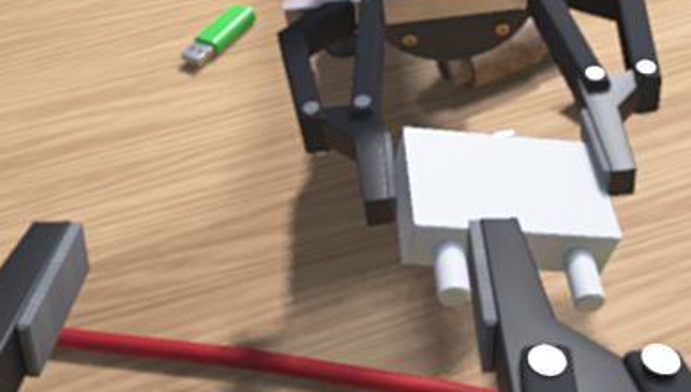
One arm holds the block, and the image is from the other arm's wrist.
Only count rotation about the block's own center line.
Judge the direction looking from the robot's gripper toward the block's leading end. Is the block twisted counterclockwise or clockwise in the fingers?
Counterclockwise
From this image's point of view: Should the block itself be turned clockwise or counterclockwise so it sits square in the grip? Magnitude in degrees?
16.6 deg counterclockwise
